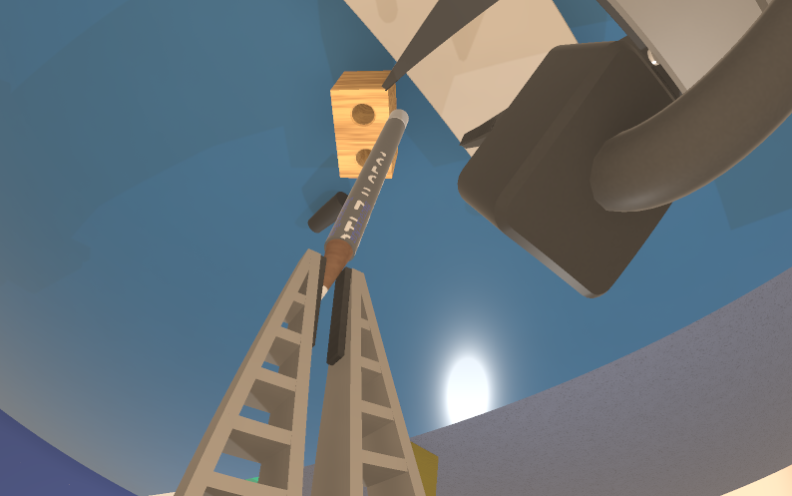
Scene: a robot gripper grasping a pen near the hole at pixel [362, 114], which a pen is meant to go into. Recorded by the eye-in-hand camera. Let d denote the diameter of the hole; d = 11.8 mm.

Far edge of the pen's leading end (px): (397, 123)
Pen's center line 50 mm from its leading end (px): (378, 163)
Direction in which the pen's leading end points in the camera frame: [0.19, -0.63, 0.75]
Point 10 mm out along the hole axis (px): (359, 122)
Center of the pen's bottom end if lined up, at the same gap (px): (358, 125)
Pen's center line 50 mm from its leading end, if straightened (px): (386, 166)
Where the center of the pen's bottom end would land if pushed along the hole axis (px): (402, 107)

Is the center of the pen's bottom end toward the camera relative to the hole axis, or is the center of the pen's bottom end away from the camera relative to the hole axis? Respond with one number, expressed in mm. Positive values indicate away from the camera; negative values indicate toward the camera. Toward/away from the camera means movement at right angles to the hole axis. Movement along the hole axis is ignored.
-11.2

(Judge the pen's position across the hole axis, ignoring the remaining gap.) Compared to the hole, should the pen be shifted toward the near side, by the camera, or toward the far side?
Toward the far side, 11.2 mm.

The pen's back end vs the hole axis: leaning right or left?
Left

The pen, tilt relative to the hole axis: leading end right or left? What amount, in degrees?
Right, 4.0°
